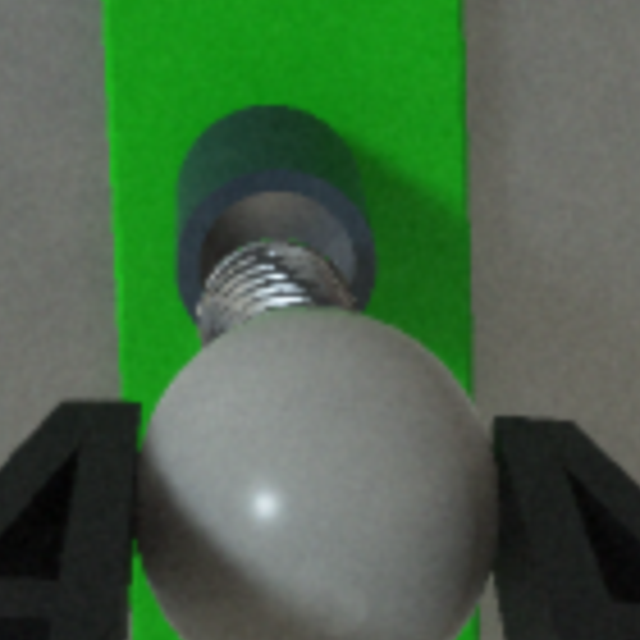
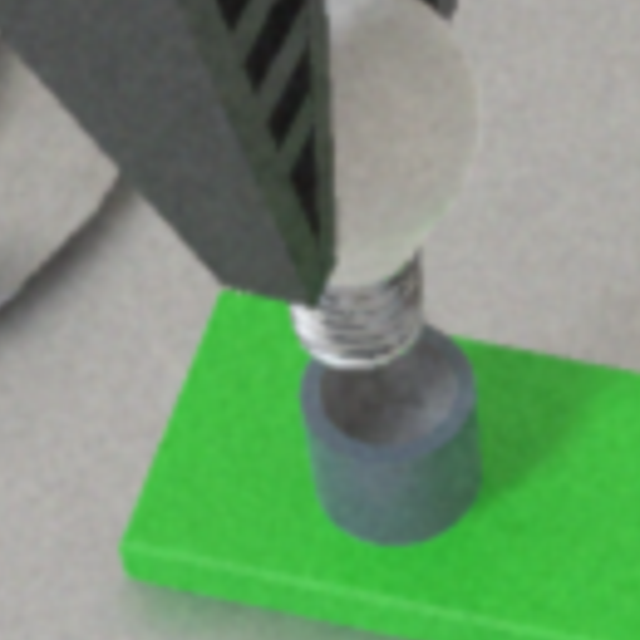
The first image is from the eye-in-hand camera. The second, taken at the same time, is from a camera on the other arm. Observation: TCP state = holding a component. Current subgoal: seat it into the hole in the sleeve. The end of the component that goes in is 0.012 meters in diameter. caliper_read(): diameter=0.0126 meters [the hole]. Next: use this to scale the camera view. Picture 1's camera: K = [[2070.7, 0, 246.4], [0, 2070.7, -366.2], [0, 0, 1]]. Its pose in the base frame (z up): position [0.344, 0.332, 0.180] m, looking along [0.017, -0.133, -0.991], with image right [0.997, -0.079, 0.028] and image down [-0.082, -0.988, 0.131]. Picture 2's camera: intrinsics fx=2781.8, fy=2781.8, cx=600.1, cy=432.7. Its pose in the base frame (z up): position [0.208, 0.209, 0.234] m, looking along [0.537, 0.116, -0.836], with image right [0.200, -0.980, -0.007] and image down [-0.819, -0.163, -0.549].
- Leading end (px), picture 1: [275, 309]
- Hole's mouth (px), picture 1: [276, 266]
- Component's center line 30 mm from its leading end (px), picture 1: [323, 536]
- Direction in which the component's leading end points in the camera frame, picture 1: [-0.09, -0.14, 0.99]
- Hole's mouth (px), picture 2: [387, 388]
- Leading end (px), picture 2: [358, 318]
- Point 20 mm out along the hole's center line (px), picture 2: [370, 258]
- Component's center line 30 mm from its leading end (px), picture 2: [337, 84]
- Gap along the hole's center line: 11 mm
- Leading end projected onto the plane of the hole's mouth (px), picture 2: [368, 389]
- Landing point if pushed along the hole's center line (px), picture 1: [269, 246]
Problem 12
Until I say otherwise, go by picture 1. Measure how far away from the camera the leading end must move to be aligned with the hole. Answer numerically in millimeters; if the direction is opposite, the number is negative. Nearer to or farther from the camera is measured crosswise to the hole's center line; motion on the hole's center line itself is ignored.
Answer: 2
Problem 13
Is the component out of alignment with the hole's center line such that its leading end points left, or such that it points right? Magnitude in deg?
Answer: Left, 3 degrees
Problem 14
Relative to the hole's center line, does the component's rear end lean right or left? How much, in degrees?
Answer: Right, 3 degrees
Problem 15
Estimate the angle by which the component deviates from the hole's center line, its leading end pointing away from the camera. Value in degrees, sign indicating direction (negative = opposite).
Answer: -1
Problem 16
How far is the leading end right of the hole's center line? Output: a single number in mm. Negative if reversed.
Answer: 0
